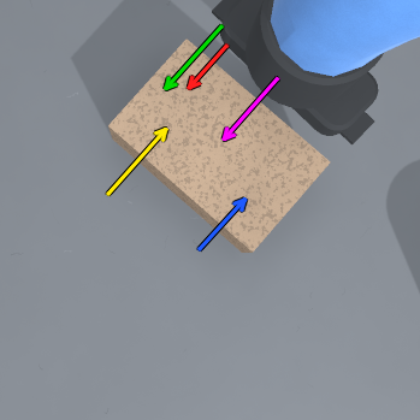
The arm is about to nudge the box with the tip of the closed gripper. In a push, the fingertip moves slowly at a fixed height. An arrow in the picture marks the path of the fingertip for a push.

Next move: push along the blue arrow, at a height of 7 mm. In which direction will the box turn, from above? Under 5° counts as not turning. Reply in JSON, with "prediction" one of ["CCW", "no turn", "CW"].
{"prediction": "CCW"}
